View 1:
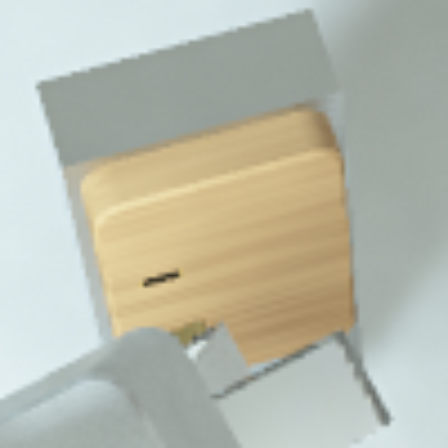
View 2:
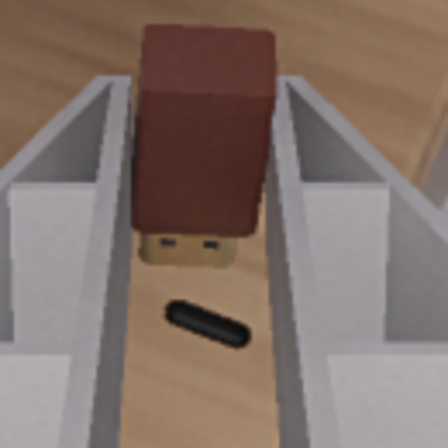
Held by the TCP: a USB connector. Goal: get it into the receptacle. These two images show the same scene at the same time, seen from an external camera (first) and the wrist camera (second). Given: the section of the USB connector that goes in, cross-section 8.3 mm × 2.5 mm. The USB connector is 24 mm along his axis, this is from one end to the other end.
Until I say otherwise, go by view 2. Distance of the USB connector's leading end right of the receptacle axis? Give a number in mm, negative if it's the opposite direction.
-1.9

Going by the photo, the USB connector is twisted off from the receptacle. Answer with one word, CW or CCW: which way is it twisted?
CCW

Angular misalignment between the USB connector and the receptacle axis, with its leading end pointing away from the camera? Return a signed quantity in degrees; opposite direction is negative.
-7

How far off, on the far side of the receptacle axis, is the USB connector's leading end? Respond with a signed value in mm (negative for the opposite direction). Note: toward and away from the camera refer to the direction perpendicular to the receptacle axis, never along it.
-0.7

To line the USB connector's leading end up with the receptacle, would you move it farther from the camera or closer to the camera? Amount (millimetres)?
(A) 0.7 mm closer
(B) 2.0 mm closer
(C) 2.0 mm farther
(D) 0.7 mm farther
D
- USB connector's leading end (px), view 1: [185, 327]
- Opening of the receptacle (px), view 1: [162, 278]
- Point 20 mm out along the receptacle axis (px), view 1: [189, 364]
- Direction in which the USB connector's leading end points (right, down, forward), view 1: [-0.29, -0.89, 0.34]
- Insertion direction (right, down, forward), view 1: [-0.30, -0.83, 0.47]
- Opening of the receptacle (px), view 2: [207, 323]
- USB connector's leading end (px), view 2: [186, 257]
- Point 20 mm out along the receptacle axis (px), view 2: [209, 202]
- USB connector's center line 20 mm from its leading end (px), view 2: [205, 96]
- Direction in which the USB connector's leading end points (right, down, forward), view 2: [-0.08, 0.68, 0.73]
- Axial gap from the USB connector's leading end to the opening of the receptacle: 12.6 mm
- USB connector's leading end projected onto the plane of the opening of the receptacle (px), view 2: [186, 330]
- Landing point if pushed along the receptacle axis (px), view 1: [168, 272]
